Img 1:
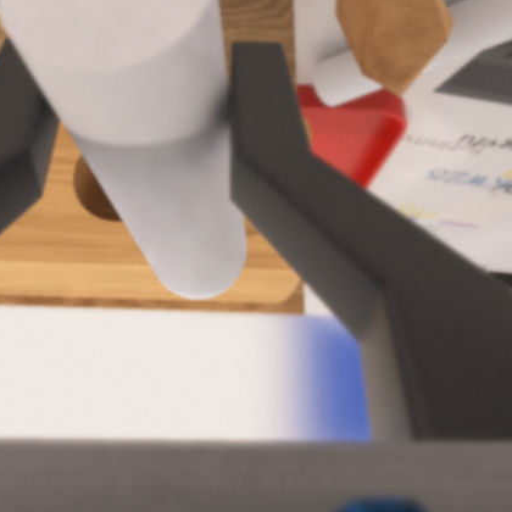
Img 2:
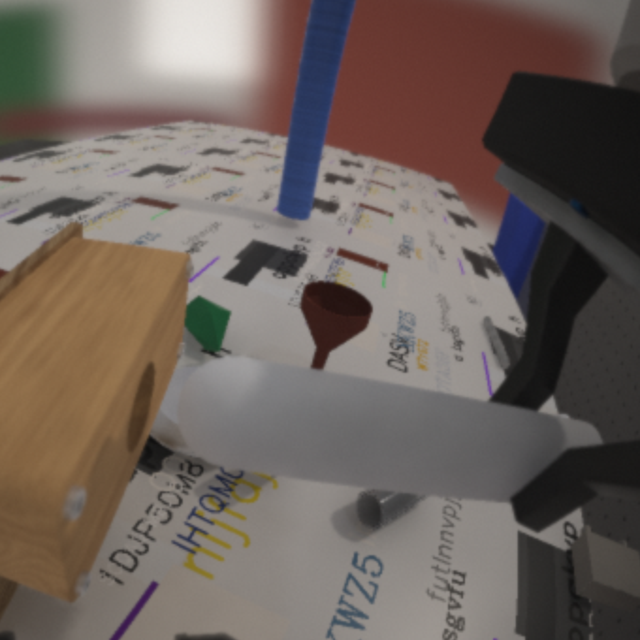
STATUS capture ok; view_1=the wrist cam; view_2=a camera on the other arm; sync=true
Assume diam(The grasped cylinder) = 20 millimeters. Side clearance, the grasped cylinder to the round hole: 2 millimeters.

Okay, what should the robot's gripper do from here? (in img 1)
Swing the grasped cylinder's rear end 5.2° right, pivoting on its tip. Shift the grasped cylinder 15.4 mm left and 28.4 mm to the far side. Then guide it straight in.
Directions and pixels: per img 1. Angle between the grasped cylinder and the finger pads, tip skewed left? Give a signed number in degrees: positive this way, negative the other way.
-5.4
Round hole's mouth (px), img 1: (120, 175)
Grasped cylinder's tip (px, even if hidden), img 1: (202, 261)
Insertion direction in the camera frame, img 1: [-0.03, 0.49, 0.87]
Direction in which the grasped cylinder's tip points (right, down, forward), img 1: [0.07, 0.50, 0.87]
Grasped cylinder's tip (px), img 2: (178, 402)
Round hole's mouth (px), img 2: (142, 407)
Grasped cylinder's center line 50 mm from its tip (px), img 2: (427, 442)
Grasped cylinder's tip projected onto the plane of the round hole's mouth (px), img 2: (114, 387)
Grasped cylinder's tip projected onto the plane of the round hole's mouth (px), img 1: (202, 274)
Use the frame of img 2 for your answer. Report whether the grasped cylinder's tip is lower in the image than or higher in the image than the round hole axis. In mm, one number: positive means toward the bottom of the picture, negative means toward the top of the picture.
-2.7
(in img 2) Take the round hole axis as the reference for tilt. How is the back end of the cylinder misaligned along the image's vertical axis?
Tilted up
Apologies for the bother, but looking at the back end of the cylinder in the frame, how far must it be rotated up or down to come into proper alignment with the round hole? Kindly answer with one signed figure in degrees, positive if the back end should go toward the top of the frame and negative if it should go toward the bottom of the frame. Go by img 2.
-3.3°
